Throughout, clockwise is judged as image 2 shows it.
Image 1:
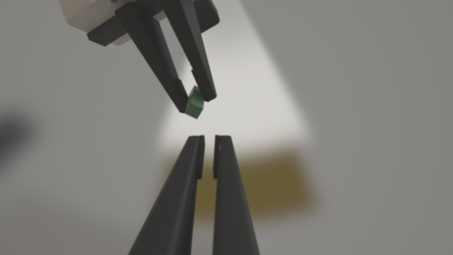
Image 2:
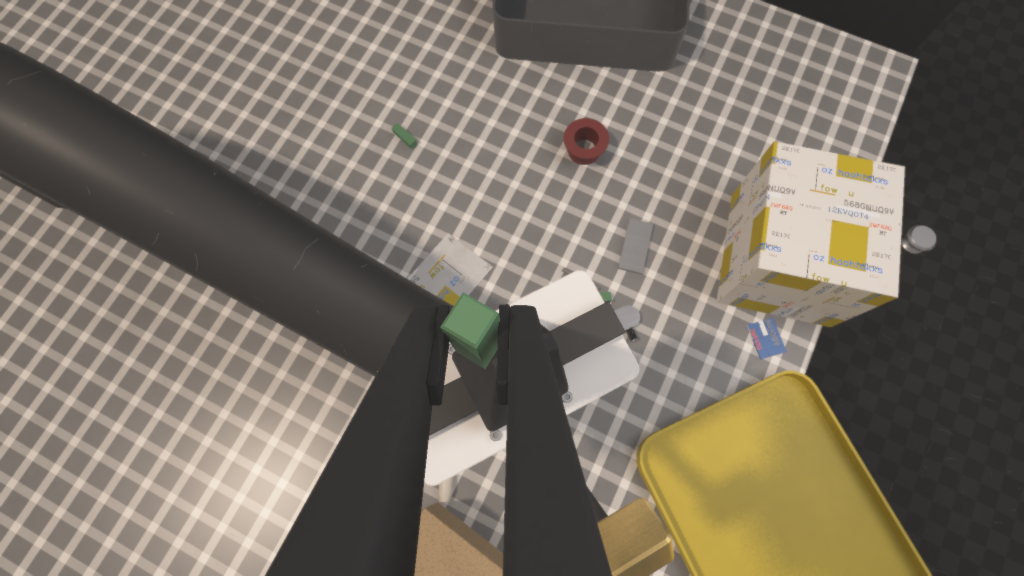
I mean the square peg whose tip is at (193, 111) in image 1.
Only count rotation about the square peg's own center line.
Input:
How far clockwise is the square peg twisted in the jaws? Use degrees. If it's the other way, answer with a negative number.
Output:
32
